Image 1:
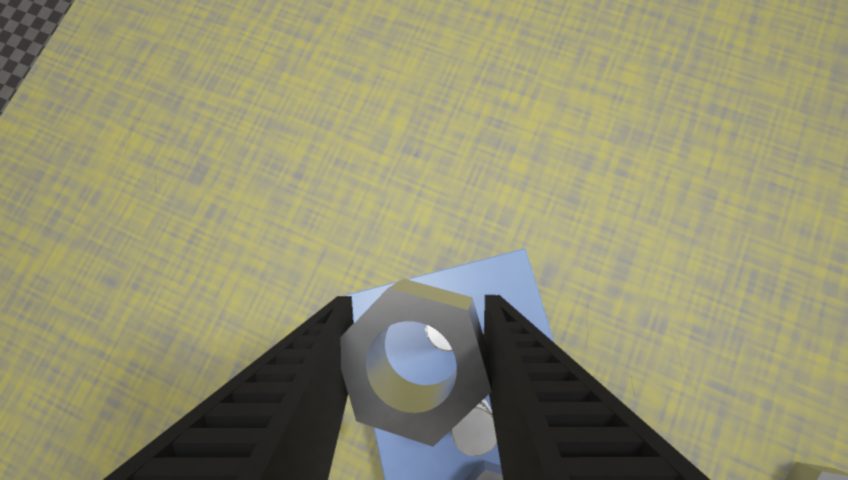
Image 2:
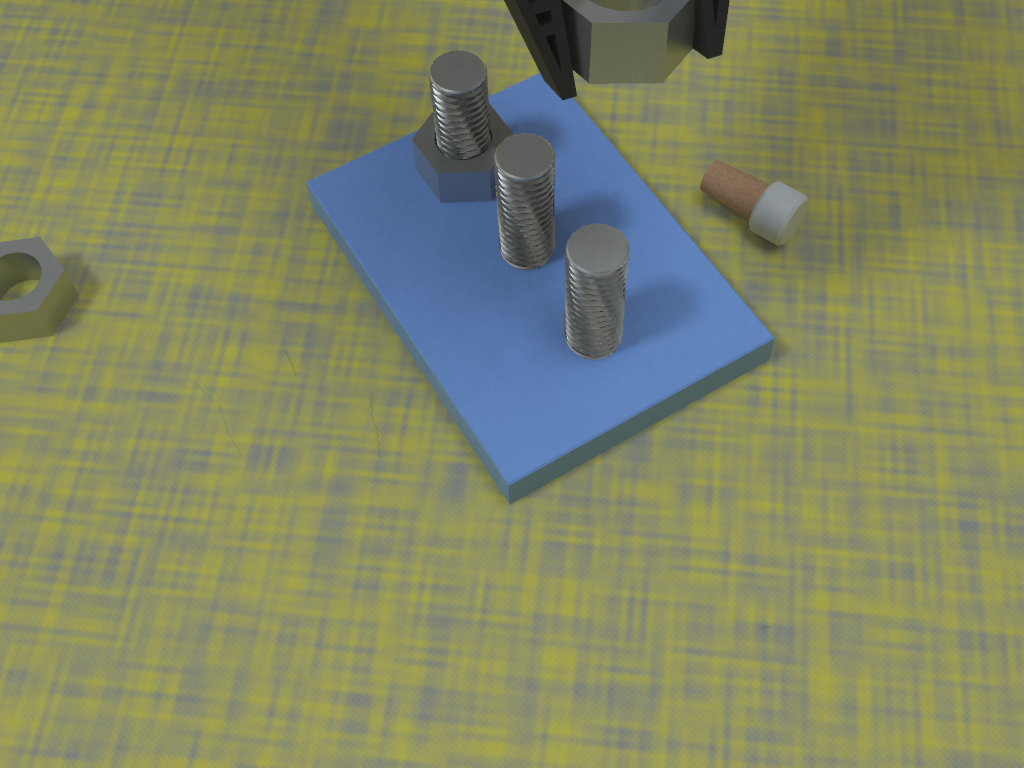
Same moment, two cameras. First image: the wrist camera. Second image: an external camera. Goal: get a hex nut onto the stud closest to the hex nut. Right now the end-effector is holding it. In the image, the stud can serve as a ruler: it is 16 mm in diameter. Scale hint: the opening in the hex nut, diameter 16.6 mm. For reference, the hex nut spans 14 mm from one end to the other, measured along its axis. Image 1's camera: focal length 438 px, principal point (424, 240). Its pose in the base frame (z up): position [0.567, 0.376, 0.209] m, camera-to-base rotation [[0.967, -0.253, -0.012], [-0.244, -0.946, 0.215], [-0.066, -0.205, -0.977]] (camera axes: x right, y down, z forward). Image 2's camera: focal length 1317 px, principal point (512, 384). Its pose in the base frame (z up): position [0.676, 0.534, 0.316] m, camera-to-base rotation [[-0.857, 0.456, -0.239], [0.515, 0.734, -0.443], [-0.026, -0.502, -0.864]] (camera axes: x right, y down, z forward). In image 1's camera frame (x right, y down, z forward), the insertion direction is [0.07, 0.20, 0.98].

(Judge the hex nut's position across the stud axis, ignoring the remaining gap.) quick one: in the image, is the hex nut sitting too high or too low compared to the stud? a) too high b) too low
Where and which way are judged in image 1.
b
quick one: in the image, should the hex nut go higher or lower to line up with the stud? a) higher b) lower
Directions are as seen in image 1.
a
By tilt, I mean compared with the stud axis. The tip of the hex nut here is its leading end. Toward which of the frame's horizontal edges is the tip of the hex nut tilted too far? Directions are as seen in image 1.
Toward the top edge
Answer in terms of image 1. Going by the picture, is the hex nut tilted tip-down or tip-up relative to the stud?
tip-up
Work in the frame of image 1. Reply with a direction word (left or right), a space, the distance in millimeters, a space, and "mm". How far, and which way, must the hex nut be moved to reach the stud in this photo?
right 4.5 mm
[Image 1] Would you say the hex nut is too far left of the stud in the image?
Yes
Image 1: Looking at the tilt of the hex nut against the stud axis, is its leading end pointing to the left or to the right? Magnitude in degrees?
6.0° right
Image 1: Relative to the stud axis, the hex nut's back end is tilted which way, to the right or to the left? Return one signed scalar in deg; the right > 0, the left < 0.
-6.0
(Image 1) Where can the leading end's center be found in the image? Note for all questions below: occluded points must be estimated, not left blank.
(423, 346)
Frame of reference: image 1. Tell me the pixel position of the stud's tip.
(448, 328)
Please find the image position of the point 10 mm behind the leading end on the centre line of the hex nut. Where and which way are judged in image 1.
(414, 360)
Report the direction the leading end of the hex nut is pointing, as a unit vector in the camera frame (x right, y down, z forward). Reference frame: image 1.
[0.17, -0.04, 0.99]
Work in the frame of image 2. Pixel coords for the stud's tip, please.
(597, 247)
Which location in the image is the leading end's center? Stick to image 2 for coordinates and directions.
(620, 50)
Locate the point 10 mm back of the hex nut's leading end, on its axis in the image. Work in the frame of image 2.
(623, 6)
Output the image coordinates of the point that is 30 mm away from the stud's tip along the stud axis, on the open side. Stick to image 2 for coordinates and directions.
(601, 168)
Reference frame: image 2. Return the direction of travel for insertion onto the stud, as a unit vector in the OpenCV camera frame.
[0.03, 0.50, 0.86]
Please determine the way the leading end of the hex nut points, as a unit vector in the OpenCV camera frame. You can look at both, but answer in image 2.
[0.00, 0.71, 0.70]
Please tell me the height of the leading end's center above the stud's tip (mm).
61.5
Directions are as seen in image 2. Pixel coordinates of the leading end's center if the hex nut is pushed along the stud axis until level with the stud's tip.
(609, 230)
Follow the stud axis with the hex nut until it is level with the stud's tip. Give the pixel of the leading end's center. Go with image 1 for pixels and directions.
(435, 340)
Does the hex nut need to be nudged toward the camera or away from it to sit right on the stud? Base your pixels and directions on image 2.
Toward it
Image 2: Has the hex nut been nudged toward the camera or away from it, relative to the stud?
Away from it
